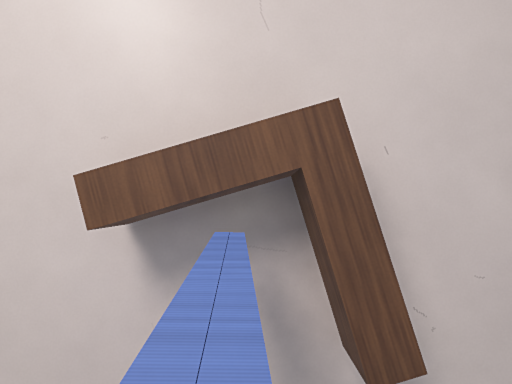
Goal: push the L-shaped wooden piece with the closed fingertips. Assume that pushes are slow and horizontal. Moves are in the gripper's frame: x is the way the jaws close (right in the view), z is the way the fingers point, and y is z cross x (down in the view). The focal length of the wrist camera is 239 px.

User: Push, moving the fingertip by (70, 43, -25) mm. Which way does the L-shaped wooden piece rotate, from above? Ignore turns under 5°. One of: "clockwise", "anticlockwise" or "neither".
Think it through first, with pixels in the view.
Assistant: The push goes from (230, 239) to (415, 374).
In the view, it goes mostly right.
The center of mass is at (276, 208).
The push's line passes below the center of mass.
Pushing right, below the center of mass, turns it counterclockwise.
Answer: anticlockwise

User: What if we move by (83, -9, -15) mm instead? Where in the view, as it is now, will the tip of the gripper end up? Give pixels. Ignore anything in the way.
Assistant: (487, 249)

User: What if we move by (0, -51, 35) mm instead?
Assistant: (233, 89)

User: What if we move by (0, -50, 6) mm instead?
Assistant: (225, 100)

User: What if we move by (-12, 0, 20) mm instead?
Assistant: (209, 211)
